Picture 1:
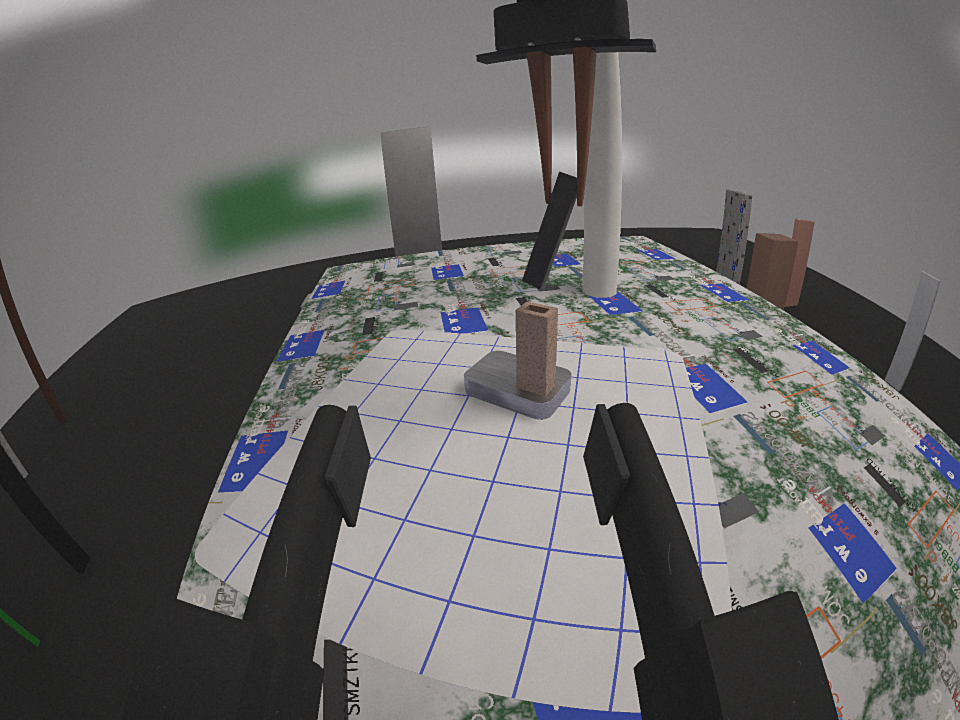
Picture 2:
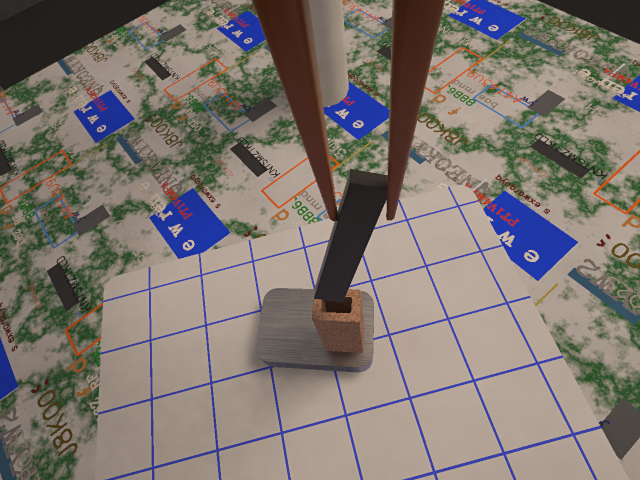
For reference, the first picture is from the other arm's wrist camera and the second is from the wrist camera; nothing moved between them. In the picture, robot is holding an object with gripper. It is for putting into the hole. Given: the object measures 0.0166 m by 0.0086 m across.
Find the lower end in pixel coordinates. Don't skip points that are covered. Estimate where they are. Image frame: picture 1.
(532, 284)
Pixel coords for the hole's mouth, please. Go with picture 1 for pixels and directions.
(536, 309)
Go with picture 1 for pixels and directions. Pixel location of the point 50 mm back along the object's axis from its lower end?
(554, 224)
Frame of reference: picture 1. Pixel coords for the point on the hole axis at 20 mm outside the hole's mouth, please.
(536, 285)
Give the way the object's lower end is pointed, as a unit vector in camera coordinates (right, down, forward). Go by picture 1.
[-0.27, 0.83, 0.49]
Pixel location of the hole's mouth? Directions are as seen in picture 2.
(336, 304)
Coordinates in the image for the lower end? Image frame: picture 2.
(328, 294)
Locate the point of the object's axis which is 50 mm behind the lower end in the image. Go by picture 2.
(348, 239)
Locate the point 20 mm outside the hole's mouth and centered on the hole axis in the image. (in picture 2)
(333, 292)
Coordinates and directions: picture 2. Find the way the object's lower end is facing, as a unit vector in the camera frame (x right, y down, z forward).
[-0.17, 0.62, 0.76]
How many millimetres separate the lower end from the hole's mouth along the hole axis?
21.0 mm
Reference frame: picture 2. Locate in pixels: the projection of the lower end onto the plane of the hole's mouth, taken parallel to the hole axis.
(332, 307)
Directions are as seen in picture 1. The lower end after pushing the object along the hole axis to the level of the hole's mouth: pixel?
(533, 309)
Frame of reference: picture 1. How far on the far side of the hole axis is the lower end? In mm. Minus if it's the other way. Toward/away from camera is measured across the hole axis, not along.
-0.5
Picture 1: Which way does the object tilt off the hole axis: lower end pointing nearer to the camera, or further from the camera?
nearer
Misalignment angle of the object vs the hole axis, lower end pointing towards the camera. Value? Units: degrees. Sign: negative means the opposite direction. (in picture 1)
3
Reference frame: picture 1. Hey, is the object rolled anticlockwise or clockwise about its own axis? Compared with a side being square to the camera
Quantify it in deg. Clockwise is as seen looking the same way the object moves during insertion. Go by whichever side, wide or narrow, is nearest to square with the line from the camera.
clockwise, 20°
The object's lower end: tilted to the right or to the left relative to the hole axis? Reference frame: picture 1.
left
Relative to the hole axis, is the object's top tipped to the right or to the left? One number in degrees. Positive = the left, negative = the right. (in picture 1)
-19
